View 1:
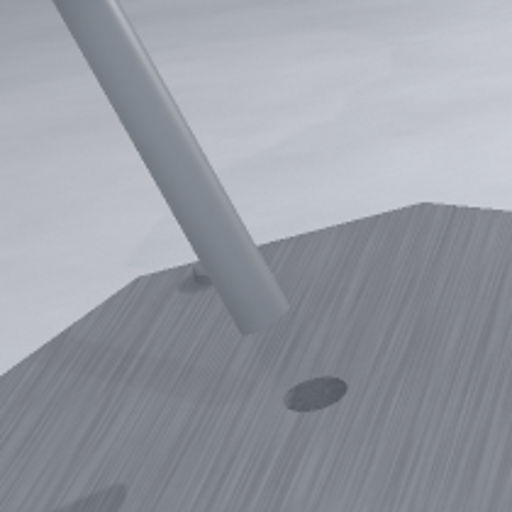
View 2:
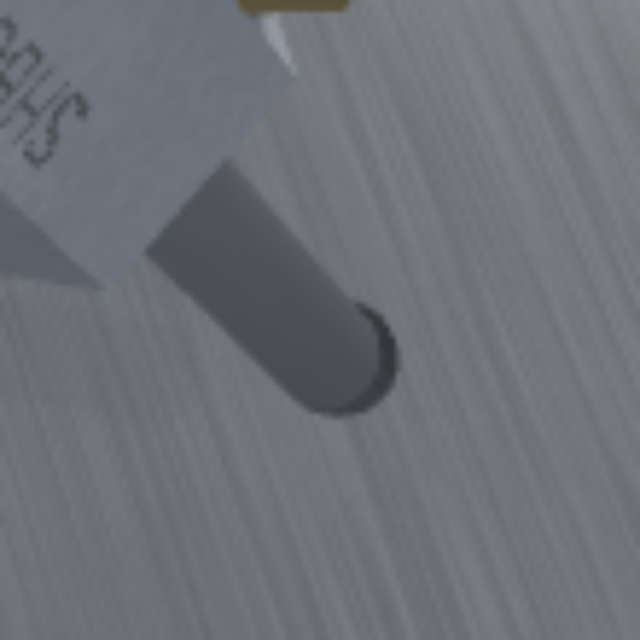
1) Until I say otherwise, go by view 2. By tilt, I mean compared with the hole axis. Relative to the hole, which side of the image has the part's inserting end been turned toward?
Right
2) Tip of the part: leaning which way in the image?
Right
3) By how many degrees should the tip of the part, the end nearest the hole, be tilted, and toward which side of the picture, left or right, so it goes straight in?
19° to the left
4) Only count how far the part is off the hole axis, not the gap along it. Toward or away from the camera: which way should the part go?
Away from the camera
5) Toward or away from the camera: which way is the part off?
Toward the camera
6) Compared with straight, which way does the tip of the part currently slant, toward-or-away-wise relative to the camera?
Away from the camera
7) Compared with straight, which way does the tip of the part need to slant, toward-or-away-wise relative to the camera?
Toward the camera
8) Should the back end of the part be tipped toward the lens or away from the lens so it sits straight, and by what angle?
Away from the lens, 8°
